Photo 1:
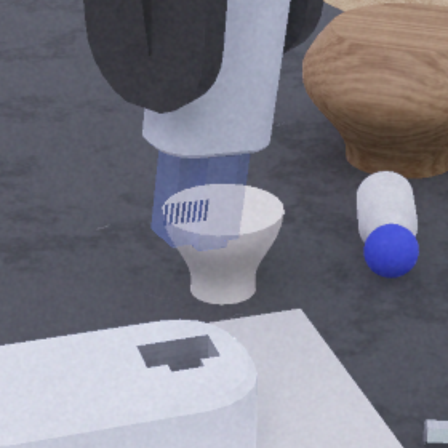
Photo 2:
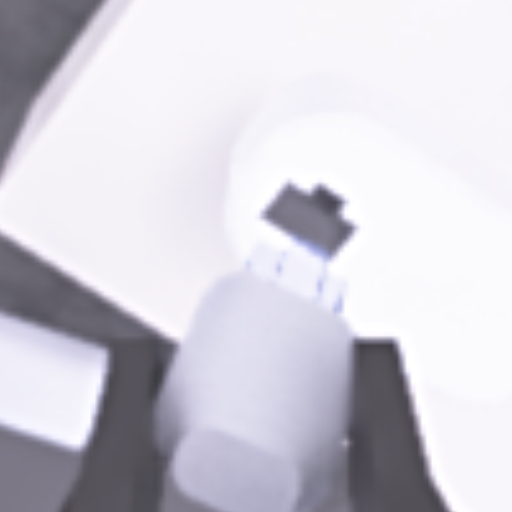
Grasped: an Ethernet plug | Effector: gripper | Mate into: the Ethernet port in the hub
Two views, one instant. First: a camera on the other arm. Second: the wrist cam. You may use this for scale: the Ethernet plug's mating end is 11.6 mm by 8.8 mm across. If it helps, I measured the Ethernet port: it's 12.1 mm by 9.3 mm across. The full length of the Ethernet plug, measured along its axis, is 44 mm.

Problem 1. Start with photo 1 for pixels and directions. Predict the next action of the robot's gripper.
Swing the Ethernet plug's back end 7 degrees left, pivoting on its tip. Roll it 12 degrees clockwise, as seen from its back end. Shift the Ethernet plug 2.8 mm left. Then slide it straight in.
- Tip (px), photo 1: (194, 234)
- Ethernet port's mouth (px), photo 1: (178, 350)
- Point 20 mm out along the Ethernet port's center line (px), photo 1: (175, 237)
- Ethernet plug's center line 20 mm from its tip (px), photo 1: (209, 108)
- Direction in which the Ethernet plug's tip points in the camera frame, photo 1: [-0.11, 0.86, 0.49]
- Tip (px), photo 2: (291, 281)
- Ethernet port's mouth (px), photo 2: (309, 222)
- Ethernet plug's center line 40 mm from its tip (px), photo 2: (242, 455)
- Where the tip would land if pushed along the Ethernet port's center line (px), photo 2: (294, 207)
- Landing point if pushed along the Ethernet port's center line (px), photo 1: (196, 350)

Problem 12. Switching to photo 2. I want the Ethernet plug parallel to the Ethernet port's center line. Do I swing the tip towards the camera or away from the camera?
Towards

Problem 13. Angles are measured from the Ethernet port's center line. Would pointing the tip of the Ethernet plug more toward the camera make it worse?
No

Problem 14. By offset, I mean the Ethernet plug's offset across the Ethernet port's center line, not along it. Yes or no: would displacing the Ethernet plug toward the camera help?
No

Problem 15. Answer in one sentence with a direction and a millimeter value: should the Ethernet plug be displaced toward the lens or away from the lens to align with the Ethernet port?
It should be displaced 2.1 mm away from the lens.
